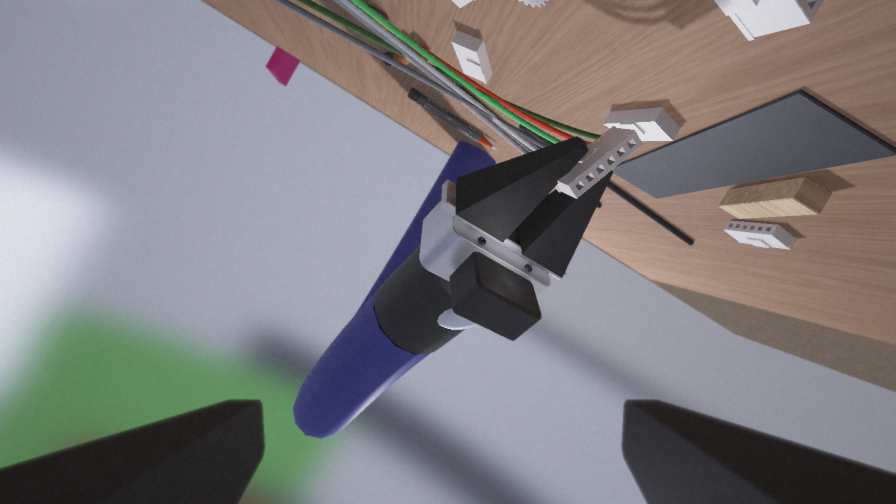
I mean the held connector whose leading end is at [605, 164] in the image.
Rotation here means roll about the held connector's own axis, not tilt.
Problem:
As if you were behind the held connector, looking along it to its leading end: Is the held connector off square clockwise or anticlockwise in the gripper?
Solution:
Anticlockwise

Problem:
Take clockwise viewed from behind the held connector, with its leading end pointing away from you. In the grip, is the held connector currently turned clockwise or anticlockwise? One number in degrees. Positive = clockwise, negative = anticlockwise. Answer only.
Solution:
-18

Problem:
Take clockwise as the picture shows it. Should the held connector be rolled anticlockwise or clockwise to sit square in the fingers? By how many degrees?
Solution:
18° anticlockwise

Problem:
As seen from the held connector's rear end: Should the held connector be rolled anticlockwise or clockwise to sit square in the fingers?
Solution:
Clockwise
